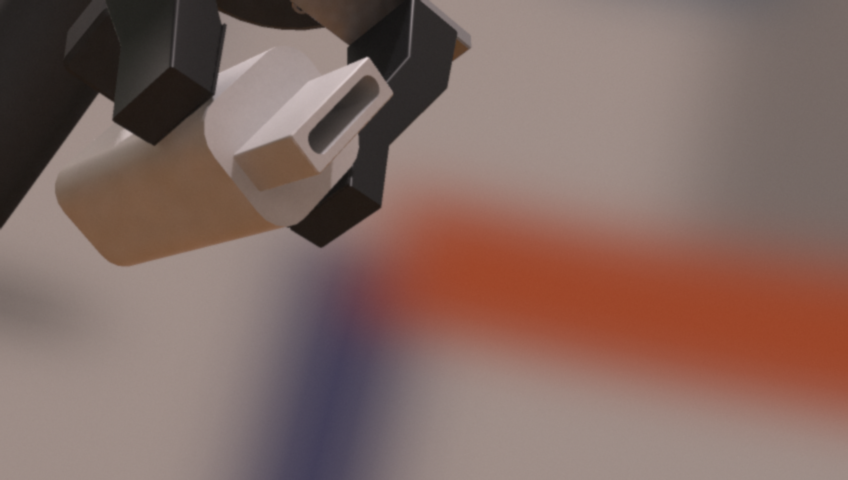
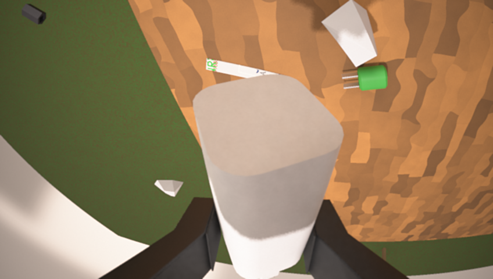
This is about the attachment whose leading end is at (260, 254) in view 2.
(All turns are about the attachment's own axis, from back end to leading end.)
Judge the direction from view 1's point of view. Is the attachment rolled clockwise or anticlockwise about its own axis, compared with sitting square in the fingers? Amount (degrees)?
Clockwise, 22°
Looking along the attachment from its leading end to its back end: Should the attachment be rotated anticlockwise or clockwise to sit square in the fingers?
Anticlockwise
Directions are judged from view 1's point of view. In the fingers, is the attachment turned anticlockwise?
No
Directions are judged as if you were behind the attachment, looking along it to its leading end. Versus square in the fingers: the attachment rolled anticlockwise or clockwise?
Anticlockwise
